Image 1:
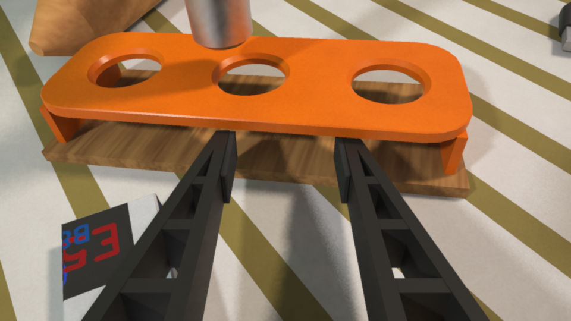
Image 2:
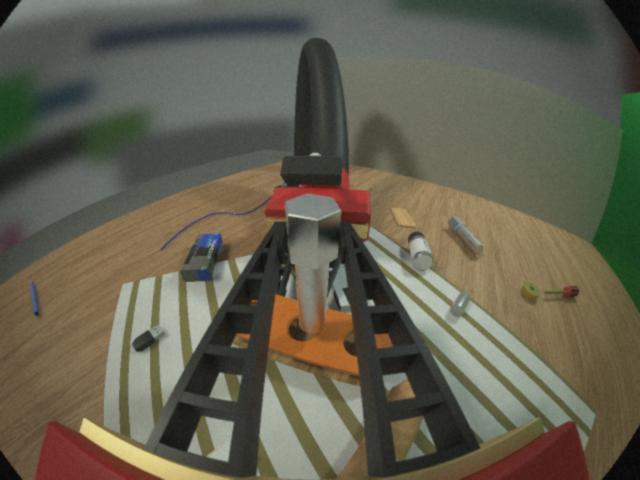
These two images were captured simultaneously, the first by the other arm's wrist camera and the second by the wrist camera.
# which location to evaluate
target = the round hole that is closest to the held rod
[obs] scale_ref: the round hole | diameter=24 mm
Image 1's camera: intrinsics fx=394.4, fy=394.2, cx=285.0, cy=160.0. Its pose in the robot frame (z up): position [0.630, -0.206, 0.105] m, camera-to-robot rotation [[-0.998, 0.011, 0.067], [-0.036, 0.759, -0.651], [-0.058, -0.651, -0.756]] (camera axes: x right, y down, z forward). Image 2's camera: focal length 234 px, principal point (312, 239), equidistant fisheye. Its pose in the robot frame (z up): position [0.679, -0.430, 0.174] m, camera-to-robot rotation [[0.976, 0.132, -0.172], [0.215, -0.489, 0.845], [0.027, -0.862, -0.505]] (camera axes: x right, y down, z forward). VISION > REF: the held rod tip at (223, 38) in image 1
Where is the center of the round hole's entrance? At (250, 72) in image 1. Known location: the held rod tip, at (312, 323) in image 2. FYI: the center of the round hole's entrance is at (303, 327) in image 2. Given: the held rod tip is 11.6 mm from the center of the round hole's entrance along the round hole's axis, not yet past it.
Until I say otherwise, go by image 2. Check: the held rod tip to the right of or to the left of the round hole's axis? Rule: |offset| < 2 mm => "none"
right
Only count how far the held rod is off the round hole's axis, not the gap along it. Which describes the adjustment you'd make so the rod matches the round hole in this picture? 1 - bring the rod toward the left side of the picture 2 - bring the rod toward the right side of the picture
1
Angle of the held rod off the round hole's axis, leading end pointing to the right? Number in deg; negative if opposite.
0
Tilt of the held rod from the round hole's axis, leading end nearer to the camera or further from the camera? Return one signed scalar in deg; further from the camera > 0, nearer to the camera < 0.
0
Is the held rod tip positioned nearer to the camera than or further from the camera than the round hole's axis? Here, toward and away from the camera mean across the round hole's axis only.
nearer
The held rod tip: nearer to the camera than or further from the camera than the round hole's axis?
nearer
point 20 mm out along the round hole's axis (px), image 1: (243, 16)
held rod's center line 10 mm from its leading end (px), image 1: (218, 8)
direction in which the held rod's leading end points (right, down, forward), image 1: [0.04, 0.71, 0.70]
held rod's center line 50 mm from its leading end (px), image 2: (312, 276)
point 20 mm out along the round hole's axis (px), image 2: (302, 312)
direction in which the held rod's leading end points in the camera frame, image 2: [0.00, 0.82, 0.57]
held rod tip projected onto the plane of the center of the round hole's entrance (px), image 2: (312, 332)
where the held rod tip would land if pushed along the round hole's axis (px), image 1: (229, 69)
